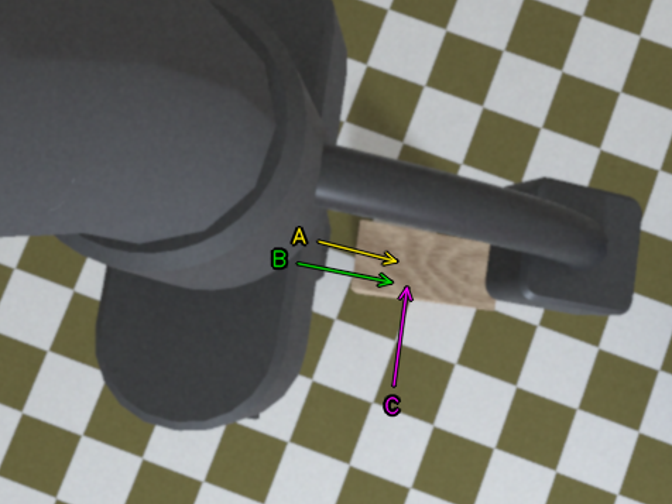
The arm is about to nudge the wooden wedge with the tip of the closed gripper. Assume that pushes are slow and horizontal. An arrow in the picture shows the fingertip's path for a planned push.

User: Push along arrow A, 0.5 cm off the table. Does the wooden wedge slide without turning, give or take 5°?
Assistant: Yes
